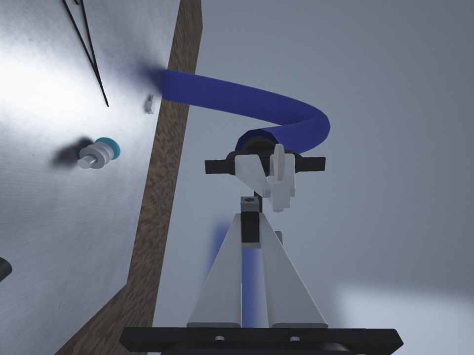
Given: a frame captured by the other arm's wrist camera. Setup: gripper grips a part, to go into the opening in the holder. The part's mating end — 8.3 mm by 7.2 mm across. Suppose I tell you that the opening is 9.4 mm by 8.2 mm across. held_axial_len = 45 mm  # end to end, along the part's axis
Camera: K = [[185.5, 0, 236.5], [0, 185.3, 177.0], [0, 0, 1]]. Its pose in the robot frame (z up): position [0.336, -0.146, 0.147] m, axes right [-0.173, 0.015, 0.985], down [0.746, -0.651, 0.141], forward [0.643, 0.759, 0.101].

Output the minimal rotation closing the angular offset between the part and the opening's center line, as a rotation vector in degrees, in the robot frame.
[0, 0, -1]
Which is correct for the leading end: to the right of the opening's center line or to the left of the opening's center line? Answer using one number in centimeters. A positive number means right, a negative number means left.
2.11
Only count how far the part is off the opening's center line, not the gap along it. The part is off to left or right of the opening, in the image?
Right
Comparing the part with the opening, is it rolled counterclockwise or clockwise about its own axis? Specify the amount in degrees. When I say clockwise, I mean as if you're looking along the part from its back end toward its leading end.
Can't tell exactly from this view: probably between 21.0 degrees clockwise and 17.0 degrees counterclockwise. A closer look or another angle would help.
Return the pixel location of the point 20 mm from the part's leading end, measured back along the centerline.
(278, 182)
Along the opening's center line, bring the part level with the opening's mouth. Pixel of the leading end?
(277, 213)
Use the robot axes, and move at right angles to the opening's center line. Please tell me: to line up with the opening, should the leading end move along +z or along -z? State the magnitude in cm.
1.55 cm -z
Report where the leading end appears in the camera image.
(277, 210)
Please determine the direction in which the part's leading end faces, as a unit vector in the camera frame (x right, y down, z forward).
[0.03, 0.96, 0.27]
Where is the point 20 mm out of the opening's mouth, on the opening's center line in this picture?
(249, 176)
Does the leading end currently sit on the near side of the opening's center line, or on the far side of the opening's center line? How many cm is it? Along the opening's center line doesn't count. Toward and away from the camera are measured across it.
Unclear from this view: probably between 3.40 cm to the near side and 2.30 cm to the near side. A closer look or another angle would help.
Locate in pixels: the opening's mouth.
(249, 199)
